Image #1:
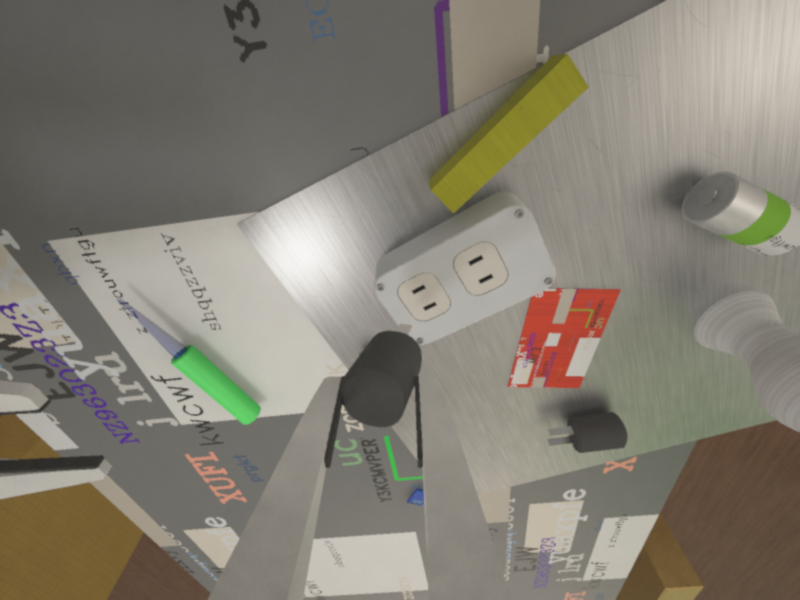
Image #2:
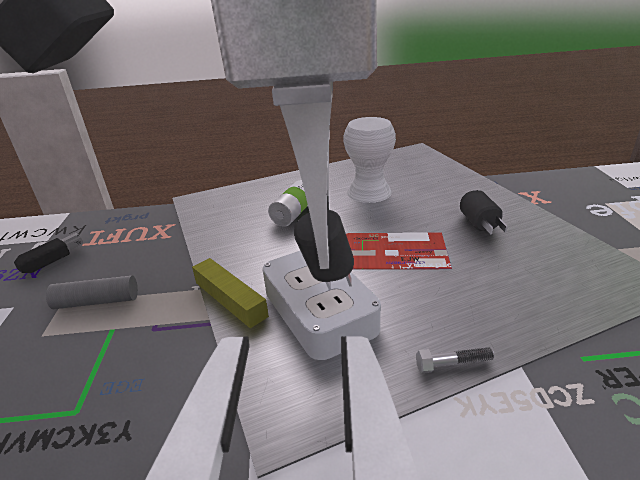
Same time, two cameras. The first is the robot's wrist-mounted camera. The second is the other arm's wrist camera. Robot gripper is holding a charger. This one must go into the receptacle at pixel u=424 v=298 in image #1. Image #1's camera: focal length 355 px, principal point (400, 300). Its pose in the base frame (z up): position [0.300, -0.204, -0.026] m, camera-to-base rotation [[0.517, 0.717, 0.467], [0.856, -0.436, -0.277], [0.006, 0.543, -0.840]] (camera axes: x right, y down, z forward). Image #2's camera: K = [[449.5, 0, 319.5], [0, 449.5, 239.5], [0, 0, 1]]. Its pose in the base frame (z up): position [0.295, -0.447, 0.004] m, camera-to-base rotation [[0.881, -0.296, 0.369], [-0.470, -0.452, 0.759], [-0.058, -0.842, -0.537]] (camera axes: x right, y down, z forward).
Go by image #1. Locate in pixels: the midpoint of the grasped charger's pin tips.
(405, 336)
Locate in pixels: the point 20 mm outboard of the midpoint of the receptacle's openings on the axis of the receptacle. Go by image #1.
(426, 319)
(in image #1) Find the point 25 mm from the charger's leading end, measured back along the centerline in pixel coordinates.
(391, 362)
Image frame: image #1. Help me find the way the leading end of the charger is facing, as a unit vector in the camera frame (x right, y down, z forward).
[0.26, -0.35, 0.90]
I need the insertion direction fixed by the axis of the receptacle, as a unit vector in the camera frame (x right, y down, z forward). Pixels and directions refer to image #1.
[-0.01, -0.54, 0.84]
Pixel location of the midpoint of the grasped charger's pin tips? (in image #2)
(340, 284)
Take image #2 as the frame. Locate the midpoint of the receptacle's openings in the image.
(329, 302)
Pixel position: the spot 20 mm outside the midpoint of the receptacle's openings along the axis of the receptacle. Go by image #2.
(328, 278)
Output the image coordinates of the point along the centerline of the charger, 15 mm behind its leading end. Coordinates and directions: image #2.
(334, 269)
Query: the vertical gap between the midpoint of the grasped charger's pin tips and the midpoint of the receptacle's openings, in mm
23.6
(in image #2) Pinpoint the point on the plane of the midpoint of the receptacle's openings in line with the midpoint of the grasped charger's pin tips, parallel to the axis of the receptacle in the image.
(341, 313)
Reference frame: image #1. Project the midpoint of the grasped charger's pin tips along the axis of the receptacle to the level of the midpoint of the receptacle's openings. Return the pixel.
(405, 310)
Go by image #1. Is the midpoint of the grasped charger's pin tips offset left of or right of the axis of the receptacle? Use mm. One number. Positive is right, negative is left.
-11.1
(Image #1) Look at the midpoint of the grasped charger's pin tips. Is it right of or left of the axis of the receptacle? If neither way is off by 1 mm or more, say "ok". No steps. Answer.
left
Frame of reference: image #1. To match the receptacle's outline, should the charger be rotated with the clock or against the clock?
against
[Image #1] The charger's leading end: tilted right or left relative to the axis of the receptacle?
right
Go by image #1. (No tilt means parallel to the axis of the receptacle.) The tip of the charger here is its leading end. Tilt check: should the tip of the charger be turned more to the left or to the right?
left
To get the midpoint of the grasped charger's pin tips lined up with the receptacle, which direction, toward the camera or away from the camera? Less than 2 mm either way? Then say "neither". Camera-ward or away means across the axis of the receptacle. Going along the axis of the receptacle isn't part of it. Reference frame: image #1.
toward
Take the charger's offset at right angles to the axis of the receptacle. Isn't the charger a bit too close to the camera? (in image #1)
No
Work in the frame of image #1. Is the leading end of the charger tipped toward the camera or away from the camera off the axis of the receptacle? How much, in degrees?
13° away
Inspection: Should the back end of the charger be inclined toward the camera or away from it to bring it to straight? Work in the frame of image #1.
The back end should be inclined 13° away from the camera.
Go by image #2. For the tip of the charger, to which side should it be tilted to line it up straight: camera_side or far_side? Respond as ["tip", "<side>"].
["tip", "camera_side"]
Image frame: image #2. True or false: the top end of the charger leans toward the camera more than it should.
True
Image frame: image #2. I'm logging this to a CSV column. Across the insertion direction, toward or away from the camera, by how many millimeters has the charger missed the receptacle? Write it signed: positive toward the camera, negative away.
10.9
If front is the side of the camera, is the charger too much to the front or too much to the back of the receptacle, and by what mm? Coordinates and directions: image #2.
Too much to the front, 10.9 mm.
